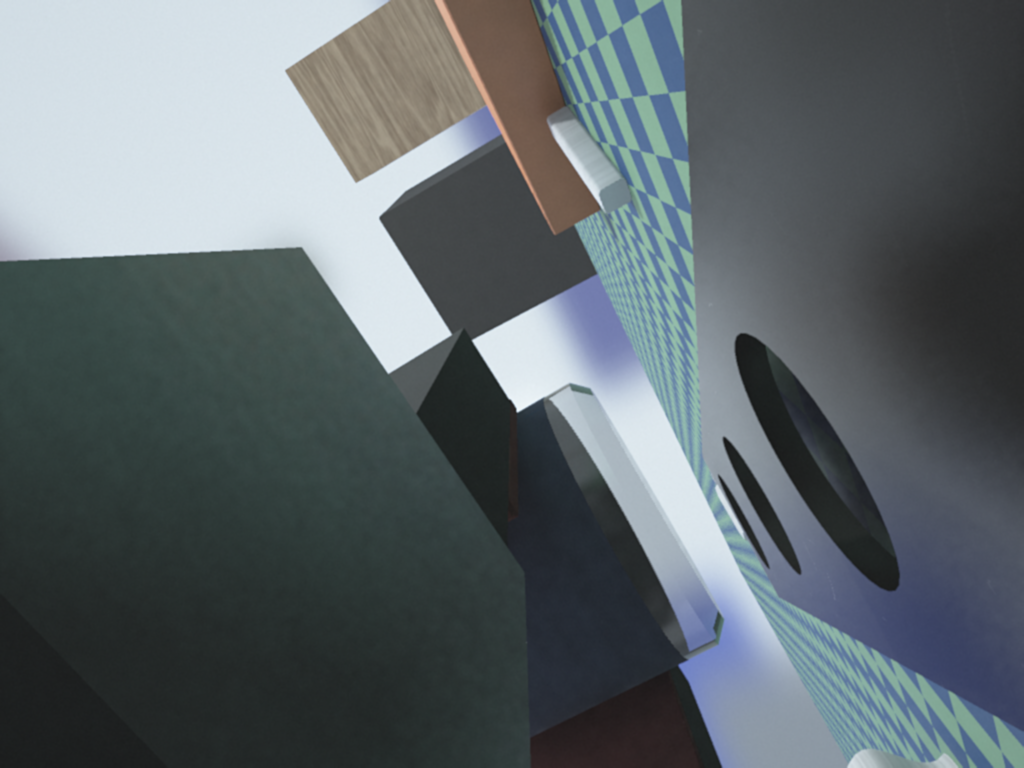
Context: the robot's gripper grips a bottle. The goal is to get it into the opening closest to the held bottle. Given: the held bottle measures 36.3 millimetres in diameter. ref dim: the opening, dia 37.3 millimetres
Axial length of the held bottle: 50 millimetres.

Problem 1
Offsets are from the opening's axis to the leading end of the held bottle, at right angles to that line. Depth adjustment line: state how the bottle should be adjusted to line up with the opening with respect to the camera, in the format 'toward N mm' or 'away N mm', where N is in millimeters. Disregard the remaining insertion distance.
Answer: away 9 mm
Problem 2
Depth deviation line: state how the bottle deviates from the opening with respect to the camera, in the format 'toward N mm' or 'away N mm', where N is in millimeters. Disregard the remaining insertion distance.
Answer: toward 9 mm
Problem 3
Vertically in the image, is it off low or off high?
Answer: High
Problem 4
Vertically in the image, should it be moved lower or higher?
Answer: Lower
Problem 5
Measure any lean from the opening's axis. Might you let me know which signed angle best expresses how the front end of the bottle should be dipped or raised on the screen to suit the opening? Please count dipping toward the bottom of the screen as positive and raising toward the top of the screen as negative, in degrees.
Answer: +4°
